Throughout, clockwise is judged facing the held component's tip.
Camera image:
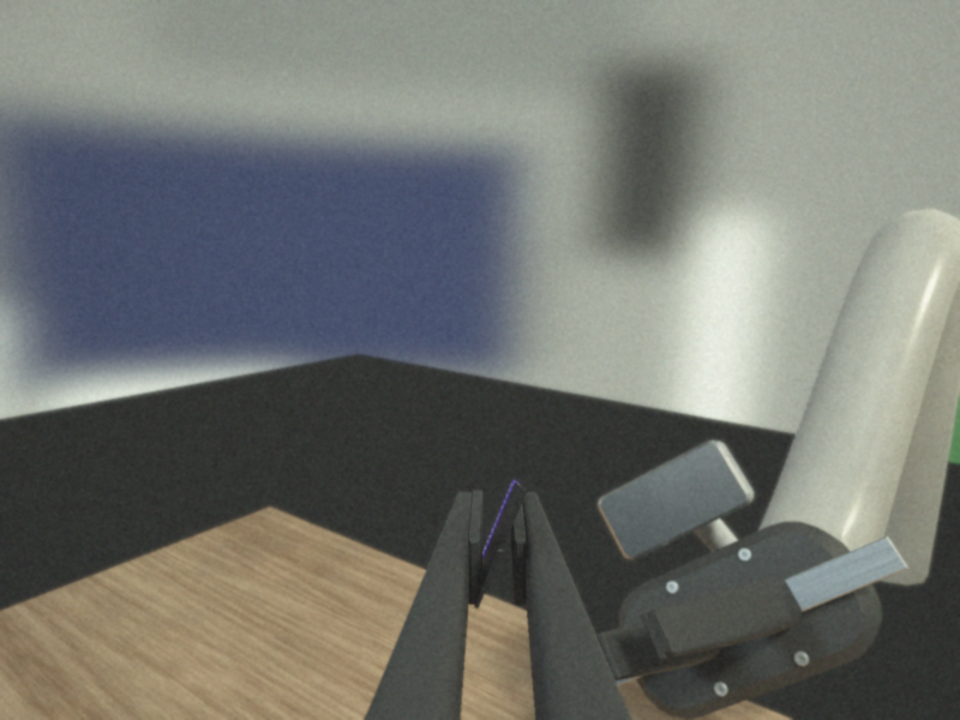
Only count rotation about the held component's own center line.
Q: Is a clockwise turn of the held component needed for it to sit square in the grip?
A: Yes
